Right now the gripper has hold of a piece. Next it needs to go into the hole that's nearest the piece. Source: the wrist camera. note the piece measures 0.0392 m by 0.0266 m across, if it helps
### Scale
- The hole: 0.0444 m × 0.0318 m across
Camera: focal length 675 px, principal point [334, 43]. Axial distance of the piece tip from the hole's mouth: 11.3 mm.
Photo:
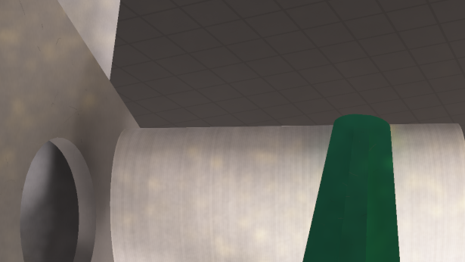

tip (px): [130, 215]
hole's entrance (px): [63, 220]
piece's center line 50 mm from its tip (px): [360, 210]
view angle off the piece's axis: 75°
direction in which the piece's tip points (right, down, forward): [-1.00, 0.01, -0.02]
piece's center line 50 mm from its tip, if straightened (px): [360, 210]
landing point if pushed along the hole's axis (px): [77, 216]

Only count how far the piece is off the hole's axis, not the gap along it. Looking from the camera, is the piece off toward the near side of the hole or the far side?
Far side

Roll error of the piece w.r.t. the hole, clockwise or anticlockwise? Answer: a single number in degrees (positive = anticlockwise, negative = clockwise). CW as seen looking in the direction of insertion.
-46

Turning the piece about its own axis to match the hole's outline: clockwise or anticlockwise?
anticlockwise

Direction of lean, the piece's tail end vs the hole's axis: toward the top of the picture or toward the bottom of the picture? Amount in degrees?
0°

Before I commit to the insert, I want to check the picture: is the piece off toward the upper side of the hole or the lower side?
It's off toward the upper side in the picture.

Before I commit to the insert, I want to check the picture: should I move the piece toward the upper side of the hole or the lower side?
Move it toward the lower side in the picture.

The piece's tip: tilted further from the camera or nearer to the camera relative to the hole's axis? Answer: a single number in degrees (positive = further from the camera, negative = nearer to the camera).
1
